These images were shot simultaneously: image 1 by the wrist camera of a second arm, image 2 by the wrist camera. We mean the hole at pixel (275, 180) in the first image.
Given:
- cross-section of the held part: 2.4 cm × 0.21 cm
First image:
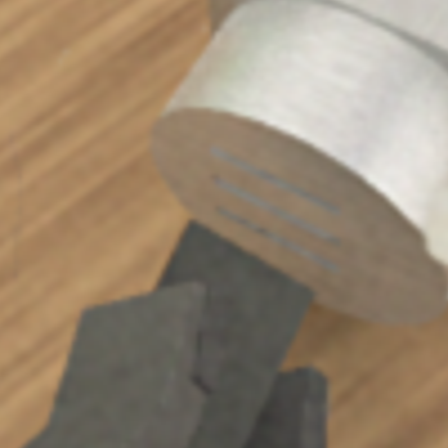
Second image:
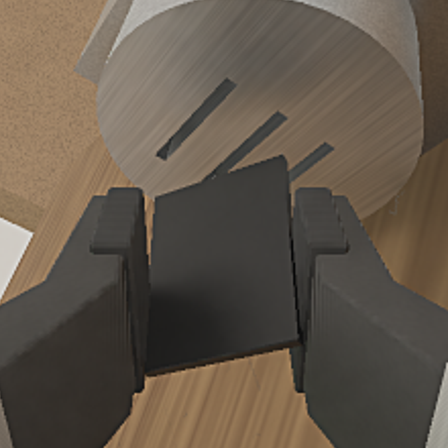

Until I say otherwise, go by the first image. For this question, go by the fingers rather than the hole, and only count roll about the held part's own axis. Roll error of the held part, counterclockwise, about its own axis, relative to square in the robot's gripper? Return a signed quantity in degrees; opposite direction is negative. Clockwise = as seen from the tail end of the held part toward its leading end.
28
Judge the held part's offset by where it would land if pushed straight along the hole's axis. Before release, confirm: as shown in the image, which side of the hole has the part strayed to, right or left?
Right
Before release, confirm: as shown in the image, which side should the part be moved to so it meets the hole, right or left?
Left
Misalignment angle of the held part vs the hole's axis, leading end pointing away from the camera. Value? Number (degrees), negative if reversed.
-8
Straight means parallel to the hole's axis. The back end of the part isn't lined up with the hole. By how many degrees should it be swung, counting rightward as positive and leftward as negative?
-6°
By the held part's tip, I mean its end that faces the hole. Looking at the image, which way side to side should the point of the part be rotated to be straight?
Right
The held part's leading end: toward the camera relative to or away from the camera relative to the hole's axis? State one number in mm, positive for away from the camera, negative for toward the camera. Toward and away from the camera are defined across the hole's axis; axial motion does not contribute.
5.7
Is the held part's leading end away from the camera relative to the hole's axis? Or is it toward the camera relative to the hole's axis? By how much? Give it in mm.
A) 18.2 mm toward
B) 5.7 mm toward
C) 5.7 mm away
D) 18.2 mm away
C
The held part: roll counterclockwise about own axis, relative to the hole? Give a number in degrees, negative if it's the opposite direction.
-29
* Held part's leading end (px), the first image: (252, 255)
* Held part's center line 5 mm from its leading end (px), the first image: (239, 283)
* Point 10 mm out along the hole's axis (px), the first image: (244, 230)
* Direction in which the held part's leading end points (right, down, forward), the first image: [0.42, -0.80, 0.44]
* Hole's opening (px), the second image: (193, 122)
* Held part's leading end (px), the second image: (218, 179)
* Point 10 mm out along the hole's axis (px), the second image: (181, 163)
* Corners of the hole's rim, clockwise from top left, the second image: (226, 77), (238, 85), (165, 161), (154, 154)
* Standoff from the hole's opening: 10.6 mm
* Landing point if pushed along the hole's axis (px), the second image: (228, 135)
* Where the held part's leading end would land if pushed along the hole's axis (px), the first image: (285, 203)
